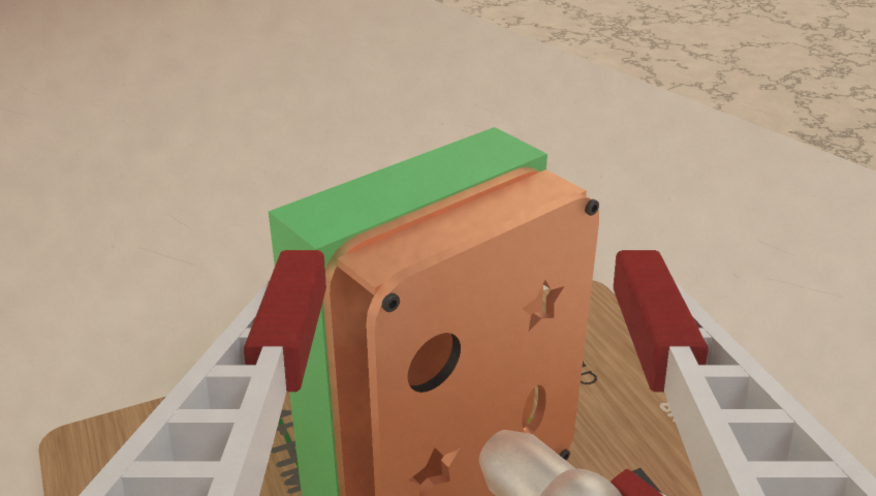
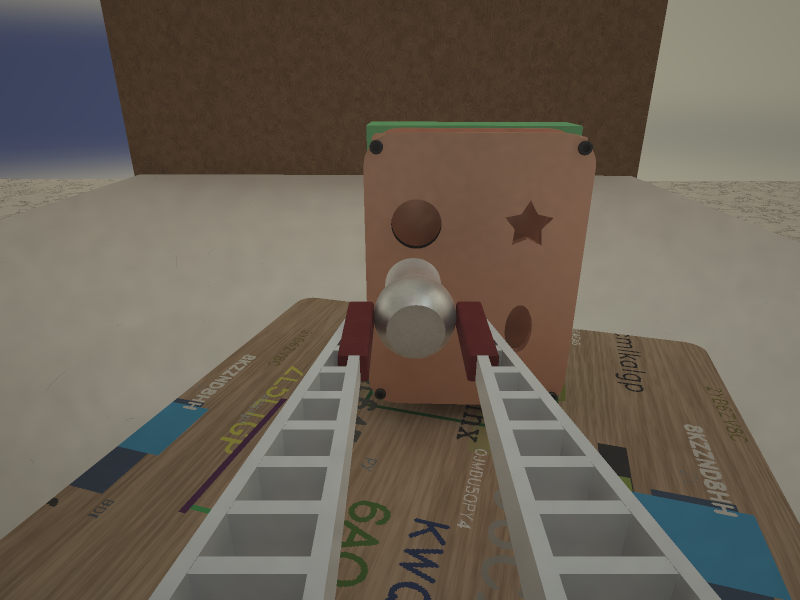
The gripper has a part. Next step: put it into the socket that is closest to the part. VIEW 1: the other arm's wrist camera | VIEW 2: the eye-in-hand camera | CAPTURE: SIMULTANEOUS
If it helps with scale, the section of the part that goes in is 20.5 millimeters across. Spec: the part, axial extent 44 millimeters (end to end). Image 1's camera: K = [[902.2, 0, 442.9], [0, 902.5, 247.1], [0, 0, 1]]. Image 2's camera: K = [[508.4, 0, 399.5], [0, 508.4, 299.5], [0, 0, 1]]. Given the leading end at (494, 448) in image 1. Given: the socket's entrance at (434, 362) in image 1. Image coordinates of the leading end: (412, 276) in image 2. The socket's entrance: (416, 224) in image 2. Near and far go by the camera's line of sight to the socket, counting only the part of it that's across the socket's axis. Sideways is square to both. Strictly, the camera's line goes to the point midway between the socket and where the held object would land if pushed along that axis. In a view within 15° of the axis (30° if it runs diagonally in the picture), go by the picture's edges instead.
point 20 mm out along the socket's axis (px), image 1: (477, 397)
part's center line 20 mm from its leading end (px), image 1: (543, 489)
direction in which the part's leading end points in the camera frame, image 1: [-0.66, -0.45, 0.60]
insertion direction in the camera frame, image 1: [-0.64, -0.43, 0.64]
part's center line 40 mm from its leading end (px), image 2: (415, 325)
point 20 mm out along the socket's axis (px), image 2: (416, 237)
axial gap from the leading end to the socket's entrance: 30 mm
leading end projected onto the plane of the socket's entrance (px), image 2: (413, 253)
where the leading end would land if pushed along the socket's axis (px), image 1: (431, 394)
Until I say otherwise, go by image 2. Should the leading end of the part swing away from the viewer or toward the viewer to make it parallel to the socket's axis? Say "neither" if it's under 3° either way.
neither
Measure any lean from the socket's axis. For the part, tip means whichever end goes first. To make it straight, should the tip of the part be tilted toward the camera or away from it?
The tip should be tilted 2° away from the camera.
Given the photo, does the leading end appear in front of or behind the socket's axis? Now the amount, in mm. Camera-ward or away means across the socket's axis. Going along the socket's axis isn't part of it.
behind, 13 mm
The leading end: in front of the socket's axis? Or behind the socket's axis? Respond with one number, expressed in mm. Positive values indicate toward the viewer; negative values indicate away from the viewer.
-13
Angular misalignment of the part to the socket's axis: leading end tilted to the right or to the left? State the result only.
left
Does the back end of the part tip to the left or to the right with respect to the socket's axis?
right
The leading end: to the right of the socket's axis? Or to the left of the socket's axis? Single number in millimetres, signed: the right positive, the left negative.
-1
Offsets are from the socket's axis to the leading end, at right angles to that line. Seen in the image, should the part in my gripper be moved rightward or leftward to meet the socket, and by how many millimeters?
Rightward, 1 mm
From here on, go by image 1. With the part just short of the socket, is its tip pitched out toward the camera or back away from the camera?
Out toward the camera
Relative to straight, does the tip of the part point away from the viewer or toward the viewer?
toward
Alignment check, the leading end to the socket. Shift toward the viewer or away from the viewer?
toward
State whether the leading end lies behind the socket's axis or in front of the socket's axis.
behind
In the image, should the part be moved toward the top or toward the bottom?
Top
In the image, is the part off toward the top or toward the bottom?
Bottom
